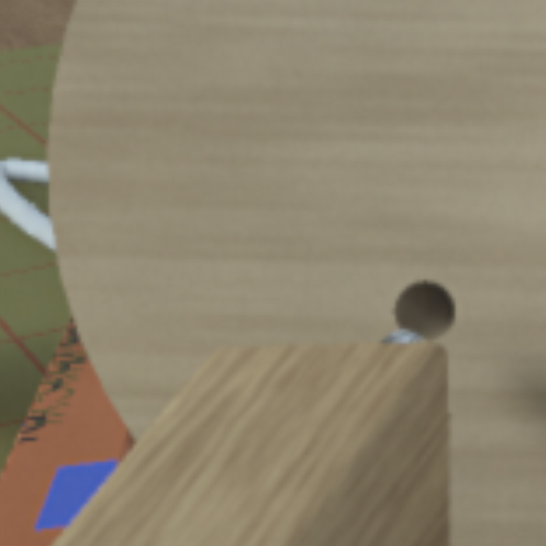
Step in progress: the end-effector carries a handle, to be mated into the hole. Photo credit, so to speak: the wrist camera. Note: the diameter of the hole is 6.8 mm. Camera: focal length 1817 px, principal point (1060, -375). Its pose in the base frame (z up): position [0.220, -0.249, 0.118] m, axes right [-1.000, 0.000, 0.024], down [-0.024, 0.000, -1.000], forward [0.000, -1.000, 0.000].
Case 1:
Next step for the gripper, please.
Tilt the handle's rear end 4° left, pivoting on its leading end. Move the handle 1.7 mm left and 0.7 mm up in the image. Then push it straight in.
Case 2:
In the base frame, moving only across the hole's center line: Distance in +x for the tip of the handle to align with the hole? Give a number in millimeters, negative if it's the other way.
1.7
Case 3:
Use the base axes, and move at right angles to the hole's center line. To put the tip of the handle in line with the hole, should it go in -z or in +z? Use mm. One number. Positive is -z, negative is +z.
-0.7
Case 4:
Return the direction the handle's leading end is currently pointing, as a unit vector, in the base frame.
[0.07, -1.00, 0.00]
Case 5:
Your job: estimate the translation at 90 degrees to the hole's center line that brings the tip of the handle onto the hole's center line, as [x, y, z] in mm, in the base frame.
[1.7, 0.0, 0.7]
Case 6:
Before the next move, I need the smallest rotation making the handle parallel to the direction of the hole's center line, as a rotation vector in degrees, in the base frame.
[0, 0, -4]
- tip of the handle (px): (404, 358)
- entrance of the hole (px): (424, 311)
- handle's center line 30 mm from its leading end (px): (303, 496)
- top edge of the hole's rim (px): (424, 280)
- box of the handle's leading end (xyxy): [376, 330, 431, 385]
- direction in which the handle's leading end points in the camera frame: [-0.07, 0.00, 1.00]
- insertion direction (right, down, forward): [0.00, 0.00, 1.00]
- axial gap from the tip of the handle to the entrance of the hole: 11.1 mm
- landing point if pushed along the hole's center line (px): (440, 317)
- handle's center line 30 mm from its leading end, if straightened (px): (280, 496)
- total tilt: 4°
